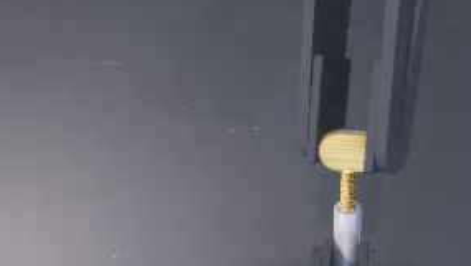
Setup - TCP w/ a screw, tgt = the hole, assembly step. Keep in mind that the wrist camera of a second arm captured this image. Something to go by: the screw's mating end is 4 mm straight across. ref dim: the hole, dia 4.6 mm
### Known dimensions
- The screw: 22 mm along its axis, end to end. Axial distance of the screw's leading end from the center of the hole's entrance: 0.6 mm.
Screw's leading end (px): [347, 207]
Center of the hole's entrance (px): [347, 207]
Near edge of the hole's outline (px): [347, 211]
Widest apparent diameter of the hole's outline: 18 px
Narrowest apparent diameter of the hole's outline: 9 px
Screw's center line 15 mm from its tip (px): [349, 158]
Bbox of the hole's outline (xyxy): [339, 202, 356, 211]
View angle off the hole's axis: 60°
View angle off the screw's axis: 54°
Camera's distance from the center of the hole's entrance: 14.3 cm
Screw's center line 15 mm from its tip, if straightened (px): [349, 155]
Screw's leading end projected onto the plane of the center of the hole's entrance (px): [347, 210]
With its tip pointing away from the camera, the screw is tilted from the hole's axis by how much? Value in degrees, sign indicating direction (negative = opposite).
6
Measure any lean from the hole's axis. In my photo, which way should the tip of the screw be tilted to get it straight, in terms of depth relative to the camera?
Toward the camera
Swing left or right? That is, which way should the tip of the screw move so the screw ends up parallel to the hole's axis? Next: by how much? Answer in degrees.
1° right
